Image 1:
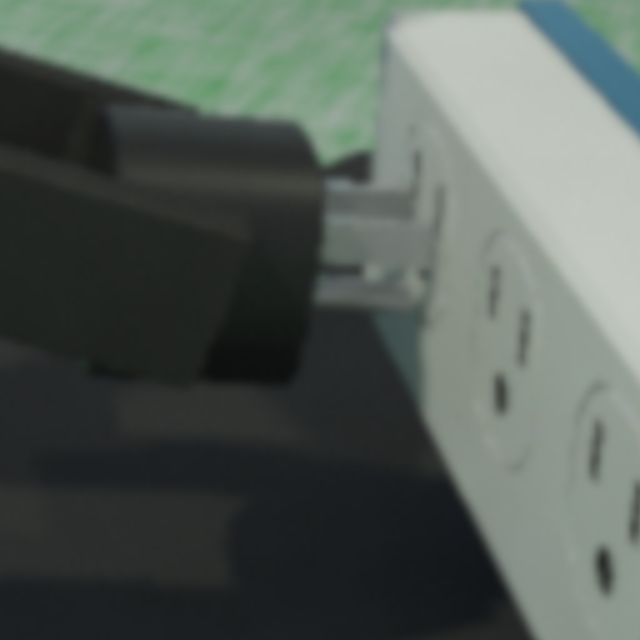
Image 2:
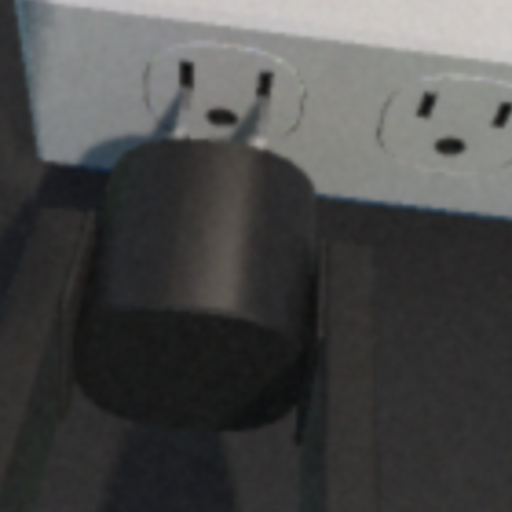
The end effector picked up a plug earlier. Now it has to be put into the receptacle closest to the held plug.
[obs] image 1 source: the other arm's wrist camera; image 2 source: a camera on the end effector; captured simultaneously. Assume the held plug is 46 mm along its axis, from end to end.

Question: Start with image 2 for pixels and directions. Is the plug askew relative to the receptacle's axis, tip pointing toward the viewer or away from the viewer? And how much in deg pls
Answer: 5.9° away
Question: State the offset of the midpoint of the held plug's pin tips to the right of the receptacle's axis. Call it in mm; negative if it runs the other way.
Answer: 0.6
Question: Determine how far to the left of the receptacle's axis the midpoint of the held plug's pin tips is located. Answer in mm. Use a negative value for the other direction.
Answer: -0.6
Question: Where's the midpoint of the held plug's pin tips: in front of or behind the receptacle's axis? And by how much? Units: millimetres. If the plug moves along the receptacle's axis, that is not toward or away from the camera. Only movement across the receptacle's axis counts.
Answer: 5.7 mm behind
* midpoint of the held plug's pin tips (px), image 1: (416, 260)
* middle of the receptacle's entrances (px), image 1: (425, 222)
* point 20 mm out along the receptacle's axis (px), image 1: (286, 226)
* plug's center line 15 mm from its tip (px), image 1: (313, 254)
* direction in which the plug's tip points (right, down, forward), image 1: [0.98, 0.07, 0.17]
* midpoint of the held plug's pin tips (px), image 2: (224, 122)
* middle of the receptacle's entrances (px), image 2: (223, 97)
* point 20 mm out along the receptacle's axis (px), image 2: (208, 202)
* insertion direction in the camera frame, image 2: [0.06, -0.79, 0.60]
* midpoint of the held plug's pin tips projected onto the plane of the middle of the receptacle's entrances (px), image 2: (224, 117)
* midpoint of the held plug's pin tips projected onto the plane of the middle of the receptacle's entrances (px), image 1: (422, 260)
